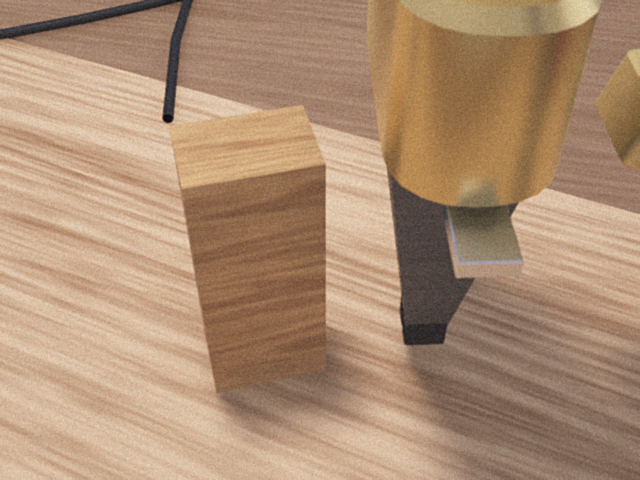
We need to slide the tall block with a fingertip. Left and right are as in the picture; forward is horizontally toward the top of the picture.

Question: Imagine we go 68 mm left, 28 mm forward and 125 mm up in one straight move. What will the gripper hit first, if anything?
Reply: The tall block
